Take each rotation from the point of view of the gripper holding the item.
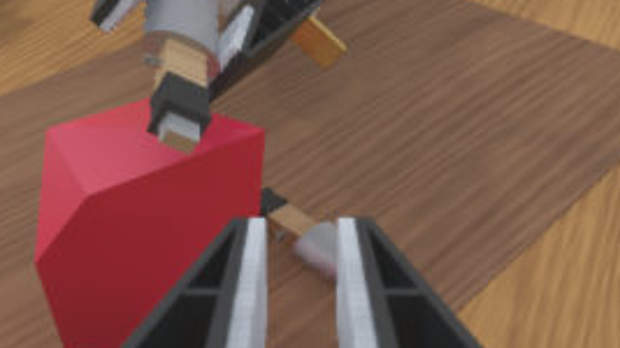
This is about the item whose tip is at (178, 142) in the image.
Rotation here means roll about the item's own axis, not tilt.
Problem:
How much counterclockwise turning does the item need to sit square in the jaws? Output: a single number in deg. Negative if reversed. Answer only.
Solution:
10

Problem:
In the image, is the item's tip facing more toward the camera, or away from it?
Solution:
Toward

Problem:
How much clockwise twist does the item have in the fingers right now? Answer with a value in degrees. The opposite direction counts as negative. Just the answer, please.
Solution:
10
